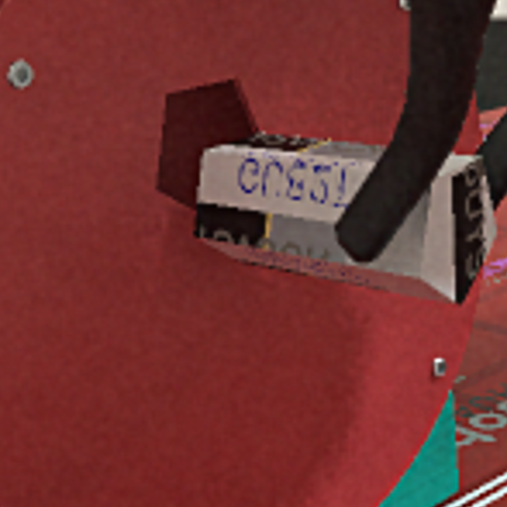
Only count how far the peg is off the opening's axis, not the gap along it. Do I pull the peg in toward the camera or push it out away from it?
Pull it in toward the camera, 4.4 mm.
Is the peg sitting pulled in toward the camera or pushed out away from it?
Pushed out away from the camera, 4.4 mm.
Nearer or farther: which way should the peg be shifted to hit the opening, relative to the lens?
Nearer
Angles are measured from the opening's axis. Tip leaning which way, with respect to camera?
Toward the camera.
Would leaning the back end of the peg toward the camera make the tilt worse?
No
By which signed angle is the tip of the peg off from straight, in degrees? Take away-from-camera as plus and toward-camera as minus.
-8°
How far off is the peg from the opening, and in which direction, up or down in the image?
7.9 mm down
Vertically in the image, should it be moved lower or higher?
Higher
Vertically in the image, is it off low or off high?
Low
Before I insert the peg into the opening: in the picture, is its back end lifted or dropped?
Dropped
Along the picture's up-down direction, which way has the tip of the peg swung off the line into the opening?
Upward
